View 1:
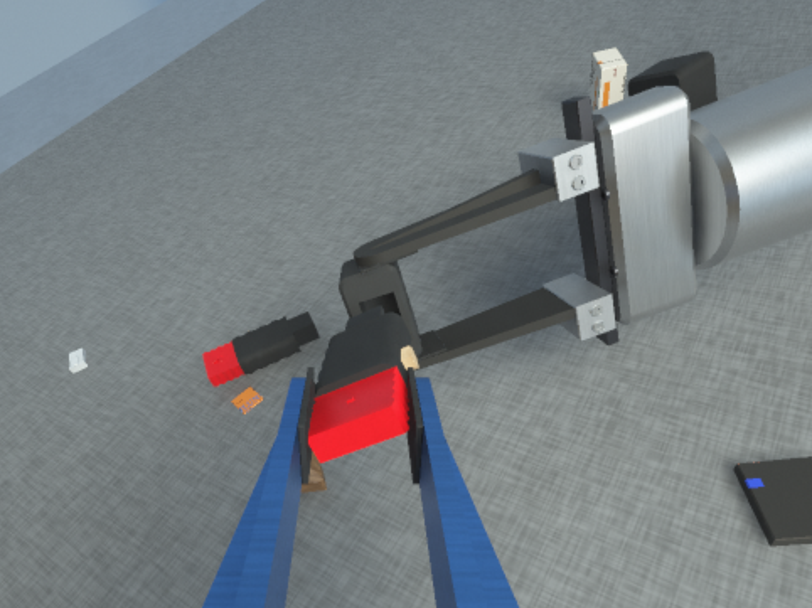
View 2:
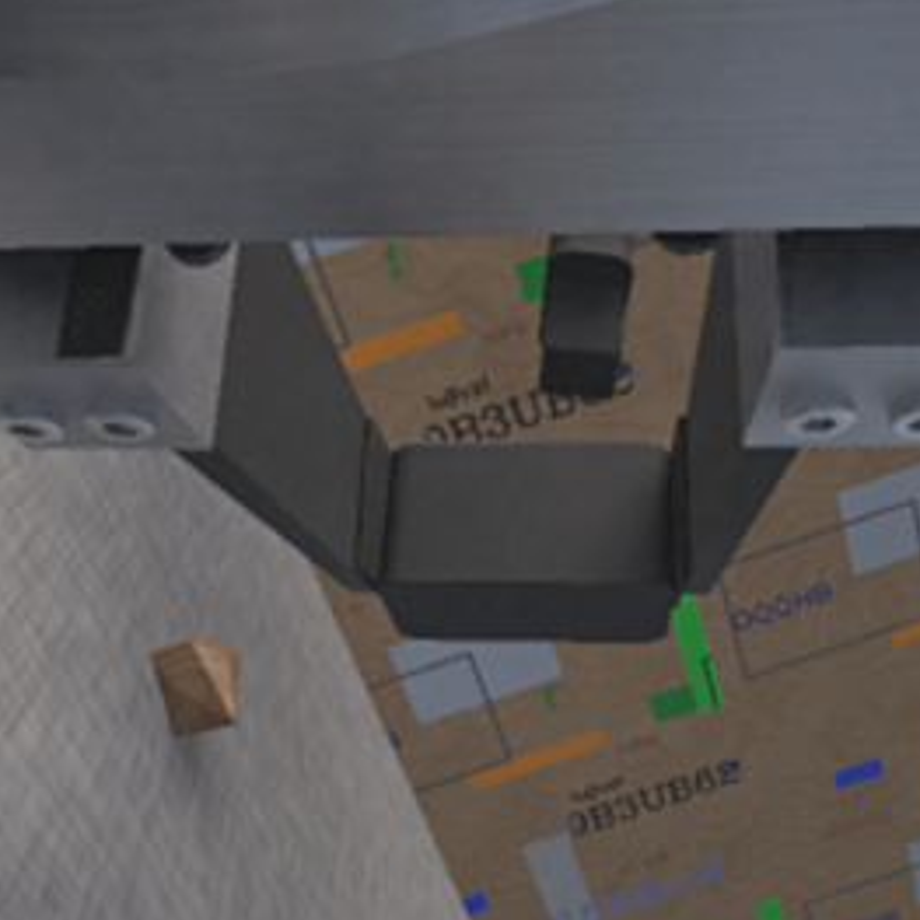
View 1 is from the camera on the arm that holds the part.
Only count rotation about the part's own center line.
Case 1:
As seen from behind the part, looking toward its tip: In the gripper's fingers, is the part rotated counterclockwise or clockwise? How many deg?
Counterclockwise, 25 degrees

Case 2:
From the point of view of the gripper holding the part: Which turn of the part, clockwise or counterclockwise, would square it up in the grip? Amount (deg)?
Clockwise, 25 degrees

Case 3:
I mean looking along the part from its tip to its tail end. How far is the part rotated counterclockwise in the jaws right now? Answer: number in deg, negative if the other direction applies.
-25

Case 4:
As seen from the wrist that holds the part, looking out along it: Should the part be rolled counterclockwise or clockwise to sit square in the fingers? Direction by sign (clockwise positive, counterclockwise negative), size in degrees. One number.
25
